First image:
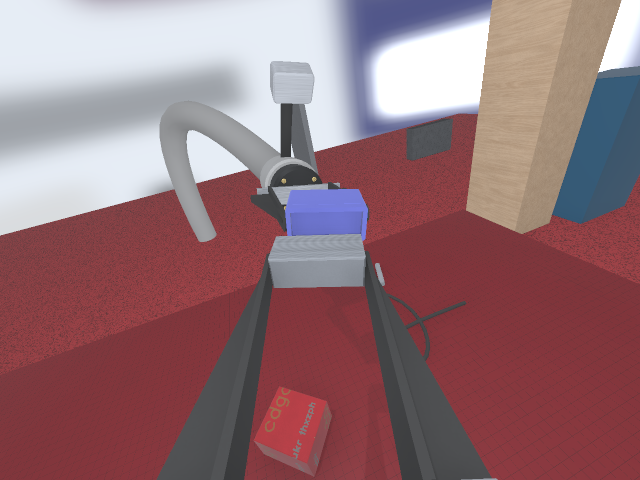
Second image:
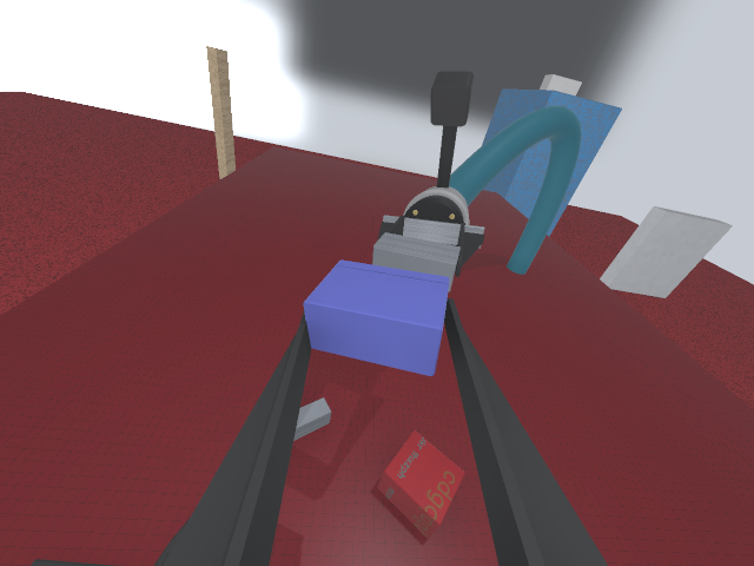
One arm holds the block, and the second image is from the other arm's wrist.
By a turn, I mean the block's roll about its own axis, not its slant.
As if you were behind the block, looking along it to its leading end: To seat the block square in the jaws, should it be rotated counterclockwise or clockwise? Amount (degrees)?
Clockwise, 2.3 deg

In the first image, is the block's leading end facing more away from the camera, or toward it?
Away

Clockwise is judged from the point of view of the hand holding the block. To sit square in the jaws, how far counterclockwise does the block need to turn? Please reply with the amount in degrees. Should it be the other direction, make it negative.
-2.3

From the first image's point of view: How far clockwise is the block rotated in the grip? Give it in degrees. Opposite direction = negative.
-2.3
